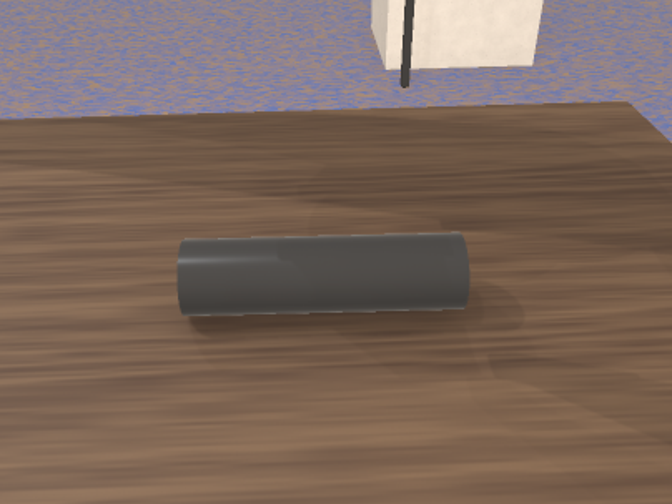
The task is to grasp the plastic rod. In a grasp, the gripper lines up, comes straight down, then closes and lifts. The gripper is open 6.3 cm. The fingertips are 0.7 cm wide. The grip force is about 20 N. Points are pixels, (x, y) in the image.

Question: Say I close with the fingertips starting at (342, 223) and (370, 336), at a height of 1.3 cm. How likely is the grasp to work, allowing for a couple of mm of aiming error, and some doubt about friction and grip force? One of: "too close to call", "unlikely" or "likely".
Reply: likely
